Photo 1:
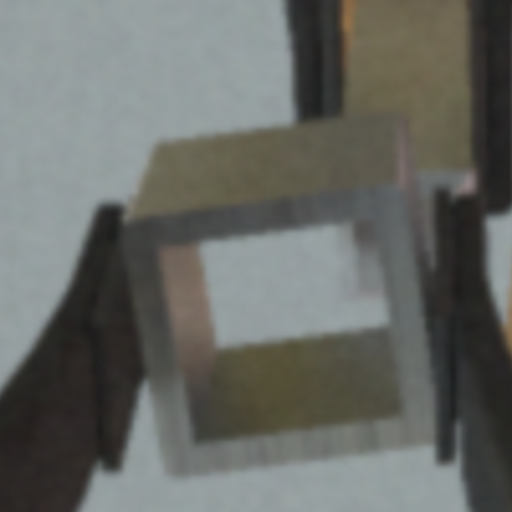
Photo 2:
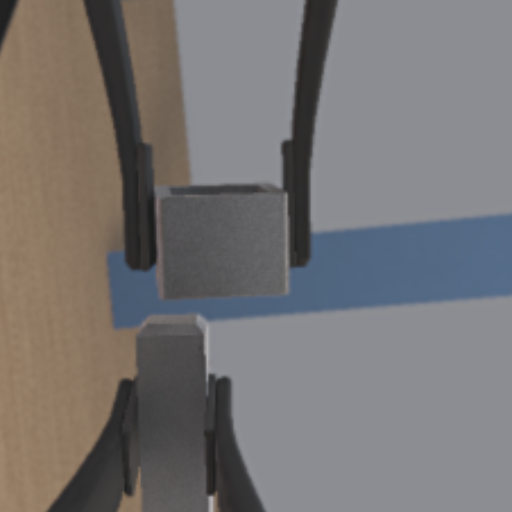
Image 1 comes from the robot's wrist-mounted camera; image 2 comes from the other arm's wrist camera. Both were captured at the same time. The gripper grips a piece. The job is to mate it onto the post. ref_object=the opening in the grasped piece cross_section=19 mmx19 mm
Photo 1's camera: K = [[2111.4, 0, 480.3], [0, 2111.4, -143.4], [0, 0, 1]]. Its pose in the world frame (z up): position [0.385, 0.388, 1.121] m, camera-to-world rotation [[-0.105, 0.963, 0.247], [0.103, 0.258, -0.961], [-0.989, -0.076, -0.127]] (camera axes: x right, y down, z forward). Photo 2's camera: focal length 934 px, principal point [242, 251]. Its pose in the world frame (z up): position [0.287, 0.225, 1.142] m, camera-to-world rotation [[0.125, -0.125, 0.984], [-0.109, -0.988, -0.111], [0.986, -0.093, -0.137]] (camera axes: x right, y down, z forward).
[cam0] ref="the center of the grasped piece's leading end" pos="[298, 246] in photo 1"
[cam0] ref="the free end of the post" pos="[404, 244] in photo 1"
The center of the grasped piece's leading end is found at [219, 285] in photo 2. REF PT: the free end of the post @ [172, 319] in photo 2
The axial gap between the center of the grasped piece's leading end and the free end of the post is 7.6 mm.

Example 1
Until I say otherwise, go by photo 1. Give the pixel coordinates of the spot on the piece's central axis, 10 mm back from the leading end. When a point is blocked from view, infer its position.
[290, 288]
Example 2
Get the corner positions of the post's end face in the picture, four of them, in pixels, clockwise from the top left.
[353, 199], [453, 196], [455, 289], [356, 291]
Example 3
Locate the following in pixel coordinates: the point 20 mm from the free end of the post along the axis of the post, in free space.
[400, 336]
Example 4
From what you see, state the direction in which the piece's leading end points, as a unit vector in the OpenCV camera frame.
[-0.01, -0.21, 0.98]
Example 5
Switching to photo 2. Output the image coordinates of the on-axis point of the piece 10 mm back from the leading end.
[218, 237]
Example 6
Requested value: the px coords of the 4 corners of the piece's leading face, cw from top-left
[156, 276], [271, 271], [290, 295], [159, 300]
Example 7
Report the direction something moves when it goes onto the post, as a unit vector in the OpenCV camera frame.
[0.02, 0.99, 0.12]
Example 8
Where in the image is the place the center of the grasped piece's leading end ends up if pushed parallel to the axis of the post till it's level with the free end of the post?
[220, 321]
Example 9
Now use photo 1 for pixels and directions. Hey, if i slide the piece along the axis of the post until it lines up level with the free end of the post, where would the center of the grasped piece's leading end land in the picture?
[303, 214]
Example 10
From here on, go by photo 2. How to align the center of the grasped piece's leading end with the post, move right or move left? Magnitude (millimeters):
10.0 mm left
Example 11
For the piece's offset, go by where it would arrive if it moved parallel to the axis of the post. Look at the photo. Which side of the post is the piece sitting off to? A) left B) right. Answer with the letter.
B
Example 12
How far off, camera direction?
4.2 mm too close to the camera.
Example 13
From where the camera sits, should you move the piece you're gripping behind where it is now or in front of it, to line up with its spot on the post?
Behind
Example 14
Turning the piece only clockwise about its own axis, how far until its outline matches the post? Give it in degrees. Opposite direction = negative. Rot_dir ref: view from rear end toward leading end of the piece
7
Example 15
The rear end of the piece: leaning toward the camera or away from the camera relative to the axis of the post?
Toward
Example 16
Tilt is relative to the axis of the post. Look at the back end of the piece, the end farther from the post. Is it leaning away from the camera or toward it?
Toward it
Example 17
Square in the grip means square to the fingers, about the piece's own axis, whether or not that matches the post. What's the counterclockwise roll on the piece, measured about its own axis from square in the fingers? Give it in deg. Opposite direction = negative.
7
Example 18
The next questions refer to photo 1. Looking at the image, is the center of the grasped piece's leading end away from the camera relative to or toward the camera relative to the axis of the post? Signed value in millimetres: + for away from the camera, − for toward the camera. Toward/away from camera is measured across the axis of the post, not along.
-2.3
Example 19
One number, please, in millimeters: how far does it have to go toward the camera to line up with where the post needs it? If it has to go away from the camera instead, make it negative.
-2.3 mm
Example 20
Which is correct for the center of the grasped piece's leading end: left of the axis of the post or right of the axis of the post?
Left
